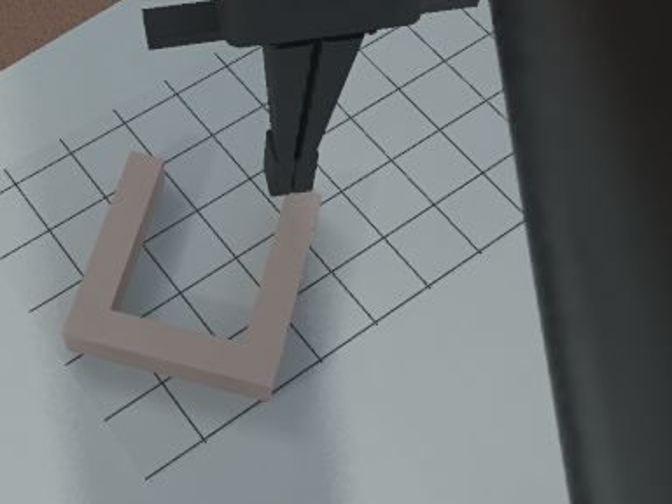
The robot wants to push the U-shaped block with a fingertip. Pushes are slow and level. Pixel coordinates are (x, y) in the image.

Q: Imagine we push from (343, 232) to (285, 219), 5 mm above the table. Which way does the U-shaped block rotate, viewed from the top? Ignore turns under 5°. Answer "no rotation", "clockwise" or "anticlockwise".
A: anticlockwise

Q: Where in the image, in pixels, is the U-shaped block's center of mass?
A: (191, 289)

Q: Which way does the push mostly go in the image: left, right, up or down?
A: left
